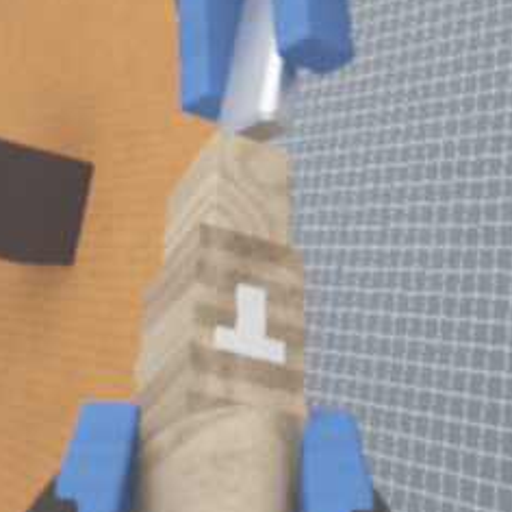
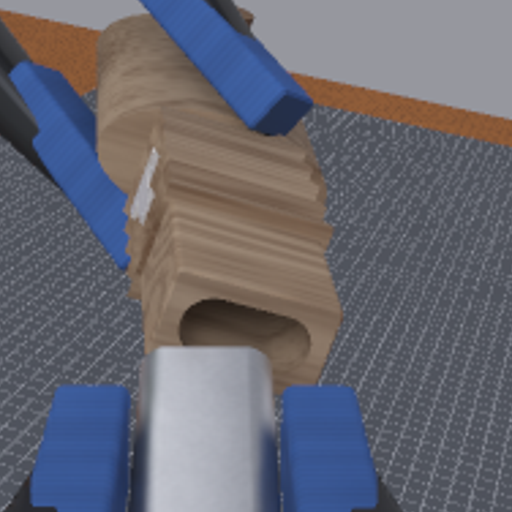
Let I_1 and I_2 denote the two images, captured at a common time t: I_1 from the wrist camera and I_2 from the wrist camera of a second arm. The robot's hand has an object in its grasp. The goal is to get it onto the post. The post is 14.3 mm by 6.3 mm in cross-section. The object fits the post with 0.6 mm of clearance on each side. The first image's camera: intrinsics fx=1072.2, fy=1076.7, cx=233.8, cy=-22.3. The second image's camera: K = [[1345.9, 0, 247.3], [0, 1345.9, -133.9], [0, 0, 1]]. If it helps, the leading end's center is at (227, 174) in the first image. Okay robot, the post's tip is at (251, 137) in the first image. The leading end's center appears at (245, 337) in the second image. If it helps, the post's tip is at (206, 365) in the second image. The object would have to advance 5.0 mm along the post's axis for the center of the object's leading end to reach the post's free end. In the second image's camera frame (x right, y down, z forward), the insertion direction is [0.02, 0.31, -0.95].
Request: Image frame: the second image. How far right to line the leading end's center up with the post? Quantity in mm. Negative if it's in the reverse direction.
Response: -4
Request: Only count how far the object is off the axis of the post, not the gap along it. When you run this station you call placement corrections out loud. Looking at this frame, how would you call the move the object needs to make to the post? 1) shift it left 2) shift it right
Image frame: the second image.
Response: 1
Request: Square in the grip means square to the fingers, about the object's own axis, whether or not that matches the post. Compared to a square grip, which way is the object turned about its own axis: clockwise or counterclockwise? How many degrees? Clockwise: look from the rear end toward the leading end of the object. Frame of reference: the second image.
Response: Clockwise, 22 degrees
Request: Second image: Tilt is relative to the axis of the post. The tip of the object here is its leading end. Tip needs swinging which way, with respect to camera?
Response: Away from the camera.
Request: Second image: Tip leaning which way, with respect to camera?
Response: Toward the camera.
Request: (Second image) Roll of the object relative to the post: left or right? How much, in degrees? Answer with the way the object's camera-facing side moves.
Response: Right, 19 degrees
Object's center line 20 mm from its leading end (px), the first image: (220, 296)
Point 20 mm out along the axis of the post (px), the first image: (229, 253)
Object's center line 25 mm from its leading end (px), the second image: (224, 229)
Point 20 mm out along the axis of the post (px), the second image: (207, 258)
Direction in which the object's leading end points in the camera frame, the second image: [0.11, 0.22, -0.97]
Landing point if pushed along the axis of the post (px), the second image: (246, 366)
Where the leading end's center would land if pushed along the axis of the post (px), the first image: (233, 147)
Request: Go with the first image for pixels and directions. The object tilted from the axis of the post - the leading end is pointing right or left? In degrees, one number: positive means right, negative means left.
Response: -7
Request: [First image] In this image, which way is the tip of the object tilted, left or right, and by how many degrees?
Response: Left, 7 degrees
